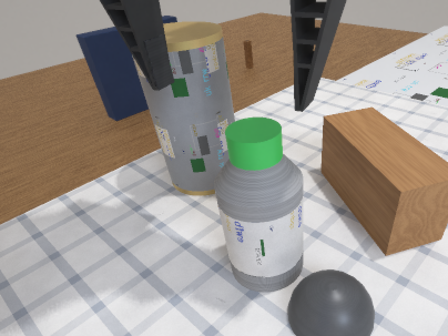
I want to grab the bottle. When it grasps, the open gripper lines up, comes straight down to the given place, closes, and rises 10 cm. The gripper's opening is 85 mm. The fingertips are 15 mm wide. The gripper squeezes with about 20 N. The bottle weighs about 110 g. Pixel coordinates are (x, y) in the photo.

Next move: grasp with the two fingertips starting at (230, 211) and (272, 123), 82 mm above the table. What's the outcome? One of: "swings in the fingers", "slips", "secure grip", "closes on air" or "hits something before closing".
secure grip
